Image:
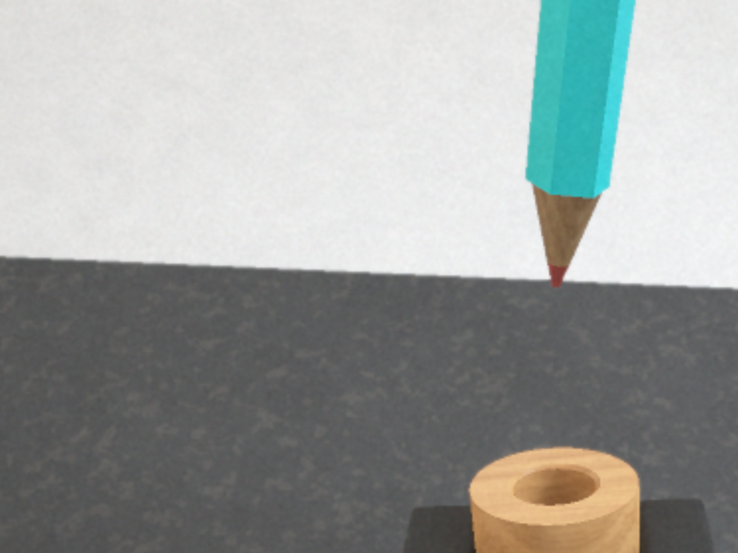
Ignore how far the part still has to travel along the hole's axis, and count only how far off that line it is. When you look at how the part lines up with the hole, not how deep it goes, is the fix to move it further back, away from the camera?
Yes
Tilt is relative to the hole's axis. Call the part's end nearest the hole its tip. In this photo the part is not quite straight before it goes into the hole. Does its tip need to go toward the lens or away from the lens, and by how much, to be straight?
Toward the lens, 9°
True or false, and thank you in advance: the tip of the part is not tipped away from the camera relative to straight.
False
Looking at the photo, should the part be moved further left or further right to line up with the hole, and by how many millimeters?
Further left, 1.5 mm
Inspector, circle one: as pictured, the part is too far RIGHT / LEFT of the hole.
Right
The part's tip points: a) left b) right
a
